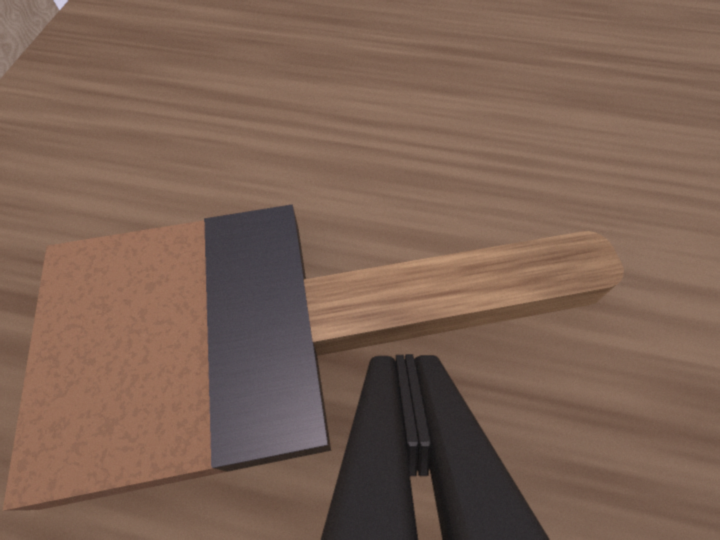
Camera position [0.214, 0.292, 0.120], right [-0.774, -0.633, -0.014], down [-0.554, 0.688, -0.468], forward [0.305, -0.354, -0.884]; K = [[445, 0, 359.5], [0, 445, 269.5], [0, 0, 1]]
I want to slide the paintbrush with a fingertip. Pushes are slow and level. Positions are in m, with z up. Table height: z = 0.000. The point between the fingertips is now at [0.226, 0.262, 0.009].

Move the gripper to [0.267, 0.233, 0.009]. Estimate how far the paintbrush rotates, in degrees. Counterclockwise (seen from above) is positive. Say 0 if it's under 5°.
33

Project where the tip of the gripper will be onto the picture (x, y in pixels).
[350, 211]

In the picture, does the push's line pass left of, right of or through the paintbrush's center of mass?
Right of it

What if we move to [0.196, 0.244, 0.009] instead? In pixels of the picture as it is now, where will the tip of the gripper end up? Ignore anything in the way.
[544, 386]

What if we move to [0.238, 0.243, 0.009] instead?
[408, 288]
